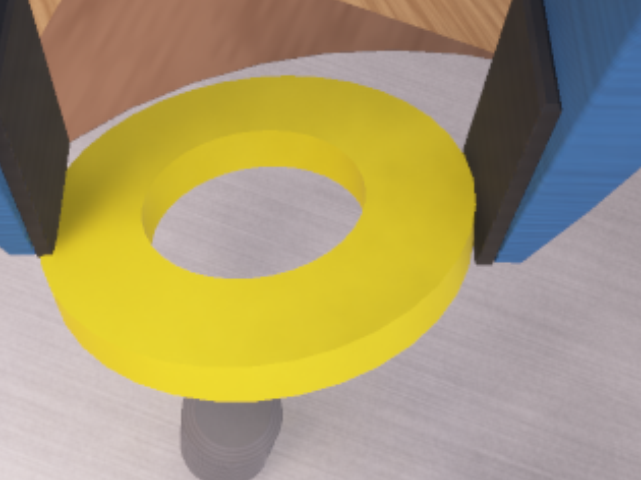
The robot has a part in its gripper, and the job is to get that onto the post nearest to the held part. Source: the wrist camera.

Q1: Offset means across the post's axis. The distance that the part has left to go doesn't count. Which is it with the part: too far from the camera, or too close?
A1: Too far from the camera, 10 mm.
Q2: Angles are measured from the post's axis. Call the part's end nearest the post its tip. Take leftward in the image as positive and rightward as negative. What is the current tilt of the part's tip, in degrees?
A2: -15.6°
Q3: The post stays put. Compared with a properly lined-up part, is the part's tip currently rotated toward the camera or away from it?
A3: The tip is rotated 19.3° toward the camera.
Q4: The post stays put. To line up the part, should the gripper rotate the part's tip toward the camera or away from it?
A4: Rotate the tip 19.3° away from the camera.
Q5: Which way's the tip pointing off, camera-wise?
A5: Toward the camera.
